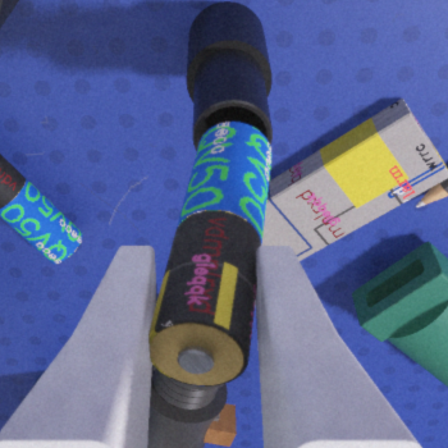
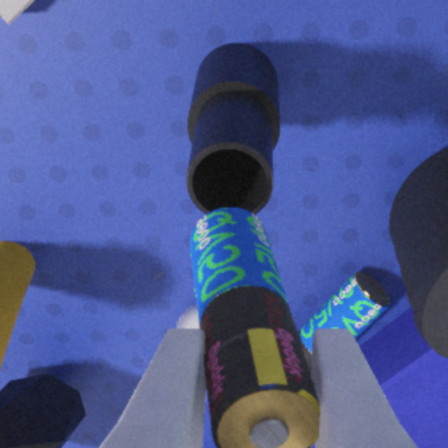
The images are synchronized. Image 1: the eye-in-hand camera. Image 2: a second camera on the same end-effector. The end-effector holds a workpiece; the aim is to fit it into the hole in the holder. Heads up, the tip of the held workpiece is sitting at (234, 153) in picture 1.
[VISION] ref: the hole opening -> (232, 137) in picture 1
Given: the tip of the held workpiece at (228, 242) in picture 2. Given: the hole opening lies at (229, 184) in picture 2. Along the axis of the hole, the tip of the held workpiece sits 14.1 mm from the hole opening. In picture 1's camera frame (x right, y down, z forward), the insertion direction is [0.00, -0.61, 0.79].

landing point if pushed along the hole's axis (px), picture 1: (232, 118)
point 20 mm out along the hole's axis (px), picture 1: (235, 189)
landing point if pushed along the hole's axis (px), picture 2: (231, 204)
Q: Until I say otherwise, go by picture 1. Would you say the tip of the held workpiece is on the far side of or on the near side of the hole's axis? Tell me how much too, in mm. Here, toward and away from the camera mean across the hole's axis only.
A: 4.5 mm to the near side
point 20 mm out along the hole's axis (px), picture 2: (225, 237)
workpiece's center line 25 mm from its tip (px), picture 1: (218, 237)
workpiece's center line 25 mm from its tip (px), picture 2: (244, 318)
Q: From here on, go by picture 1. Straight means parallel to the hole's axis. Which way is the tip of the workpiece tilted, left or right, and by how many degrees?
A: Right, 8 degrees
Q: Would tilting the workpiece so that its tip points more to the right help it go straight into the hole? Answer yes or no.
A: no
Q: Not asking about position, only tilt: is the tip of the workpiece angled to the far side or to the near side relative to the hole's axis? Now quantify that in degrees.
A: 3° to the near side
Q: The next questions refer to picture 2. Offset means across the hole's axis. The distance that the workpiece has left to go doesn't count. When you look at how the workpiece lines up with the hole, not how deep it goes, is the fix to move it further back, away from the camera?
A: No
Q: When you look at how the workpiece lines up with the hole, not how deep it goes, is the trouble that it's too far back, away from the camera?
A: Yes
